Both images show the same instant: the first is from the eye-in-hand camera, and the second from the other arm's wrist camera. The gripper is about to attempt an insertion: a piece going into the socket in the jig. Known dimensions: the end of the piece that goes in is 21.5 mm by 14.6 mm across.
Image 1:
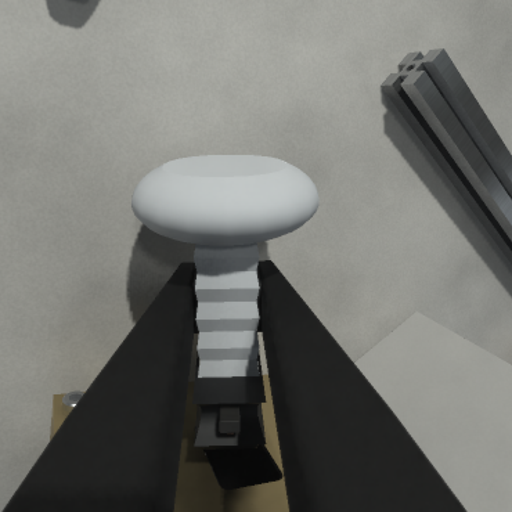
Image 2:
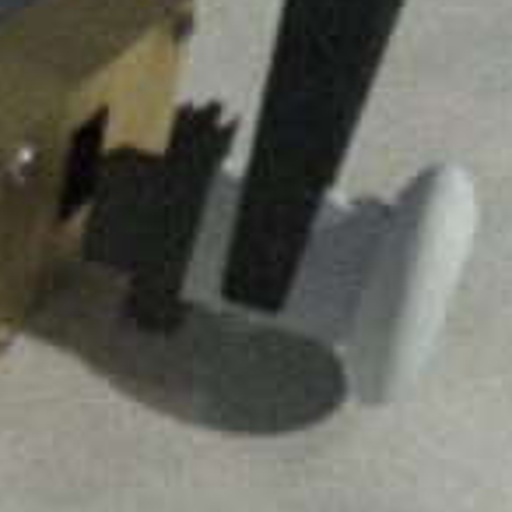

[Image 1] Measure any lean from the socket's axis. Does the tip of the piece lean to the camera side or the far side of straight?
It leans to the far side, by 5.6°.
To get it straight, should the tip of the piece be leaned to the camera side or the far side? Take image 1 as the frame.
Lean it 5.6° to the camera side.
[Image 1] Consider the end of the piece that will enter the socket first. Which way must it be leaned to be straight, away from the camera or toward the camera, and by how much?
Toward the camera, 5.6°
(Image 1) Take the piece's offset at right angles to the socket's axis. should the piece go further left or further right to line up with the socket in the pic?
further right
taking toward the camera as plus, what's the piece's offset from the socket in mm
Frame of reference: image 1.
-5.3 mm
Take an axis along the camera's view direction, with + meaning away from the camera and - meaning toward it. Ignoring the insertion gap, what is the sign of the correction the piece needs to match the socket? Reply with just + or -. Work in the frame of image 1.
-
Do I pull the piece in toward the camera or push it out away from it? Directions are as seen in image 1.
Pull it in toward the camera, 5.3 mm.
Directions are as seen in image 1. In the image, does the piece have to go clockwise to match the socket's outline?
No.
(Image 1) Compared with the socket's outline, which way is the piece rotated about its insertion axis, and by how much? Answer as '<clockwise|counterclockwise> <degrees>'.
clockwise 20.2
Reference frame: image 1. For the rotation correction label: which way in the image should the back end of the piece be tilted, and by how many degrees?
Right, 7.6°
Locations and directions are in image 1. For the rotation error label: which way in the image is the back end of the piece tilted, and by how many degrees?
Left, 7.6°
